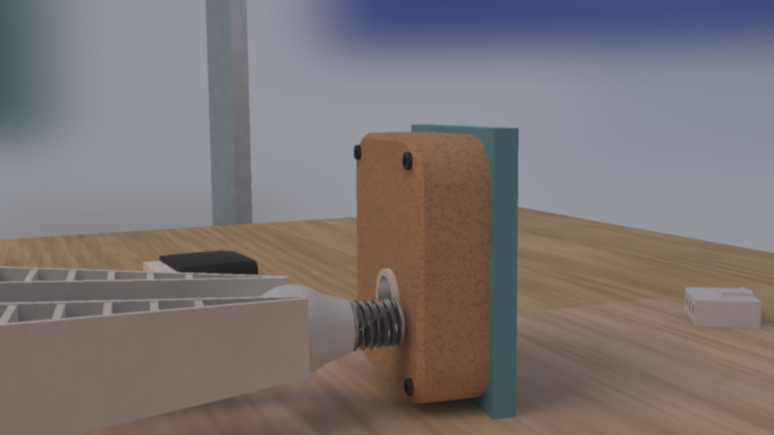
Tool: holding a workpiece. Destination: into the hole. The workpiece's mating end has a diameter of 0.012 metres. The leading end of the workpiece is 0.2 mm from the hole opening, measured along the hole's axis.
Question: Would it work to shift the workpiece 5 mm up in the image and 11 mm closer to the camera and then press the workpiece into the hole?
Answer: Not yet. That move goes the wrong way. Move the workpiece 5 mm up in the image and 11 mm farther from the camera. Then guide it straight in.
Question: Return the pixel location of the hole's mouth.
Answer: (384, 301)
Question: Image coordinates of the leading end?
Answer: (398, 322)
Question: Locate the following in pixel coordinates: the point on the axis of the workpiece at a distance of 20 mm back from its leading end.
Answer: (314, 329)
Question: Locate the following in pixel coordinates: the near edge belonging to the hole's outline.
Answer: (392, 300)
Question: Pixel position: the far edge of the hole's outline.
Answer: (378, 302)
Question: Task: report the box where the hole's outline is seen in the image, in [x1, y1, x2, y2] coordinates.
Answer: [377, 275, 392, 326]
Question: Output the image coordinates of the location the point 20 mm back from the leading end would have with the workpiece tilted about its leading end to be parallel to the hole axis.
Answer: (314, 329)
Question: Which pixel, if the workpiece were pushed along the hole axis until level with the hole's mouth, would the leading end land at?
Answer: (398, 322)
